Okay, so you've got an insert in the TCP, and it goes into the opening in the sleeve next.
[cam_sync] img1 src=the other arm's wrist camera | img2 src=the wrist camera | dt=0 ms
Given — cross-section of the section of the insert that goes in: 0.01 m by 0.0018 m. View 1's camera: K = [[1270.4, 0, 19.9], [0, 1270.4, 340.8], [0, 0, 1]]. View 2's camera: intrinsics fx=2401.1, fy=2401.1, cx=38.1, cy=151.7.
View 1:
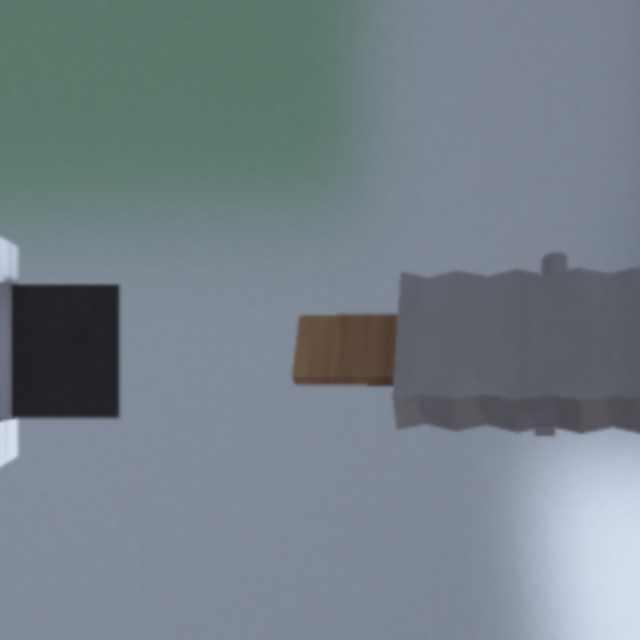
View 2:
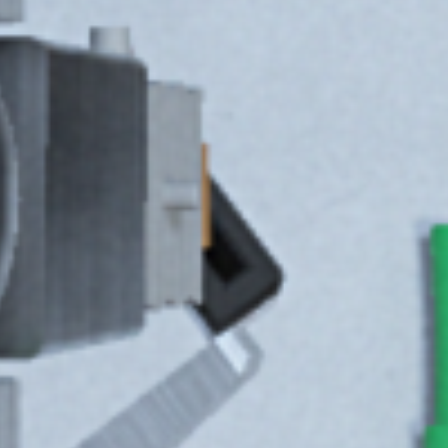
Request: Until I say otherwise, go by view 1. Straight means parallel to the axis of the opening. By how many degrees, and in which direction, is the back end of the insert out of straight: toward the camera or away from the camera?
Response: 19°, toward the camera
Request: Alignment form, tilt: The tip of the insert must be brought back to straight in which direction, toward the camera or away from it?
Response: The tip must be brought back 19° toward the camera.
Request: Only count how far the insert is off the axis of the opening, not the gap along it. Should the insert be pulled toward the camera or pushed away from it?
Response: pushed
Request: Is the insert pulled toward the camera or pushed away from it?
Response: pulled
